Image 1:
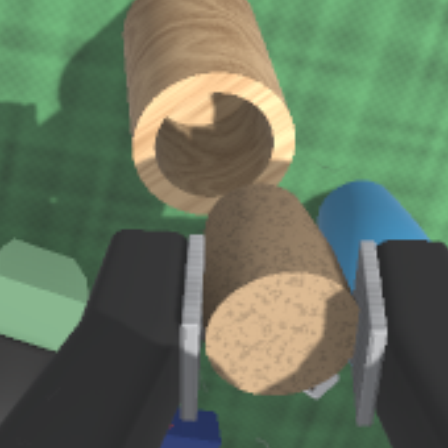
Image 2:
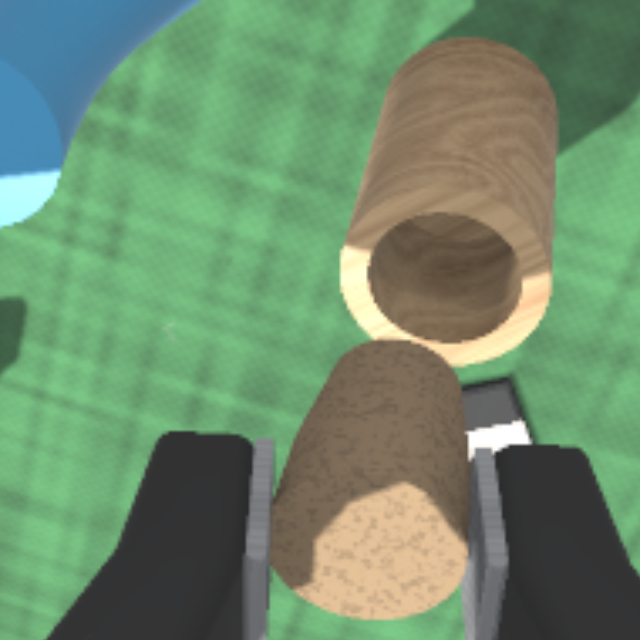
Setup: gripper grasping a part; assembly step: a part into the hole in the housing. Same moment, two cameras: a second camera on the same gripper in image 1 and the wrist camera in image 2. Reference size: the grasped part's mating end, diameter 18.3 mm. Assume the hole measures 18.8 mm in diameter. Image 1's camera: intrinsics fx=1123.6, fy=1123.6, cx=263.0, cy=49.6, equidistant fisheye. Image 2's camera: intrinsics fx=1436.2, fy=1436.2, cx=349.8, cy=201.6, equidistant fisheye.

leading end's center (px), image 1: [256, 227]
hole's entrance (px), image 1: [214, 146]
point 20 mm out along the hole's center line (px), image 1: [230, 215]
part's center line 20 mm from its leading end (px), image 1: [278, 314]
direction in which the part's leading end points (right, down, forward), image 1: [-0.15, -0.41, 0.90]
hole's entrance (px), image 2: [444, 279]
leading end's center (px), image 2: [395, 392]
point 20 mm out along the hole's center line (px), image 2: [428, 380]
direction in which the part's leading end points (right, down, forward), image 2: [0.14, -0.50, 0.85]
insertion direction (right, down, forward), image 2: [0.14, -0.50, 0.85]
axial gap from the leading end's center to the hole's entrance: 0.0230 m
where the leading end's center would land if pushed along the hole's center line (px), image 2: [417, 275]
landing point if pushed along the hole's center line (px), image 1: [235, 146]
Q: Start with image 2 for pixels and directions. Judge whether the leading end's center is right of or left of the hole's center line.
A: left
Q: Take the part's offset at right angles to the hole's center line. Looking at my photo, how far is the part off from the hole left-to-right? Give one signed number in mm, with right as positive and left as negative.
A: -3.3 mm
